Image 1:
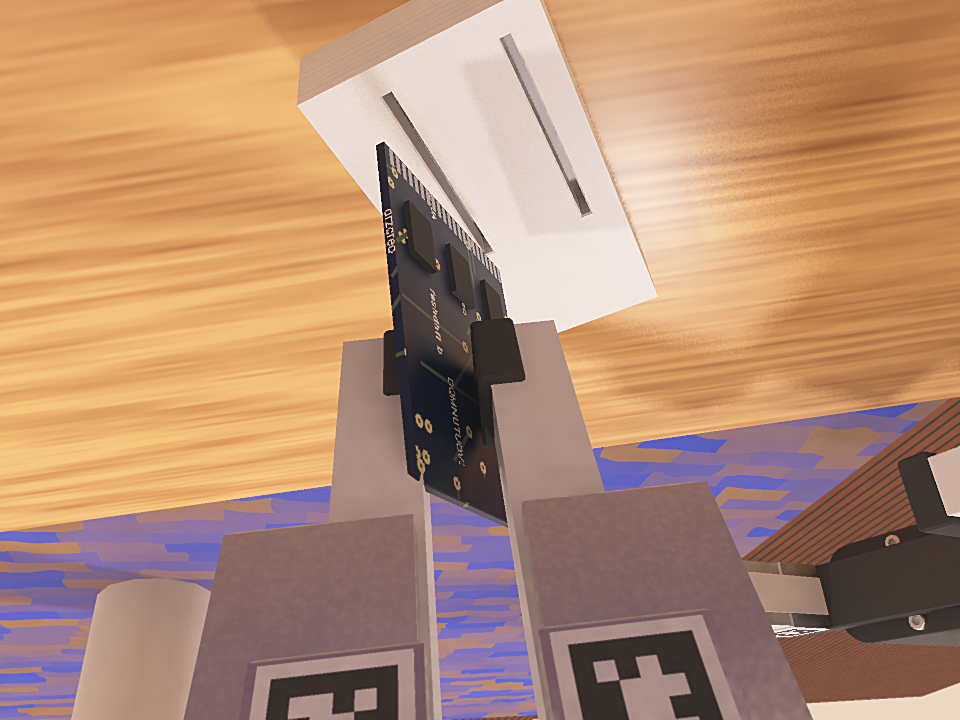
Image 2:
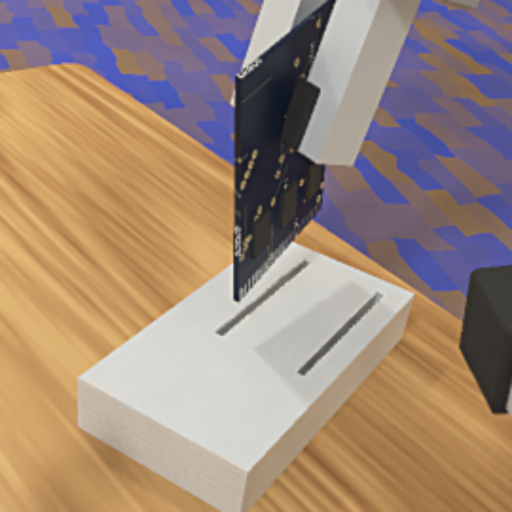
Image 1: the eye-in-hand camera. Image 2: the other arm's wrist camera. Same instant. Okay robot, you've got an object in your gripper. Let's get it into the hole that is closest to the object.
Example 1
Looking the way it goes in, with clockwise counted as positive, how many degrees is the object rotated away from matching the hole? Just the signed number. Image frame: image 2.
-3
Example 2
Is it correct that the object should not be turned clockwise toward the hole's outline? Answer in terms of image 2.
No
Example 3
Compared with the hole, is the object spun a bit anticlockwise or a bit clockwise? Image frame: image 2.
anticlockwise
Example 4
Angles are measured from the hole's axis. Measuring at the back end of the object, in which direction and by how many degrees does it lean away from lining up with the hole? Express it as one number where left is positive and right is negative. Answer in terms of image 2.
+6°
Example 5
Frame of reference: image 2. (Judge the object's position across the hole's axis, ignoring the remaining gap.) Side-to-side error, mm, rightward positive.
1.6 mm
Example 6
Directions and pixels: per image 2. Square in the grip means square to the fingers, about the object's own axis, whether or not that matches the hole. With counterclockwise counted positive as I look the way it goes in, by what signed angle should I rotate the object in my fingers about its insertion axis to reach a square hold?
-26°
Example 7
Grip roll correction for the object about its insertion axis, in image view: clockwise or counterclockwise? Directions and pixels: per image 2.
clockwise
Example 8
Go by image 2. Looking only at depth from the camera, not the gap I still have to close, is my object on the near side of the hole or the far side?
It's on the far side.
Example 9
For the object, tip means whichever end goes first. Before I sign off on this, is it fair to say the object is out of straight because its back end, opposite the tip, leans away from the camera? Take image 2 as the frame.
No
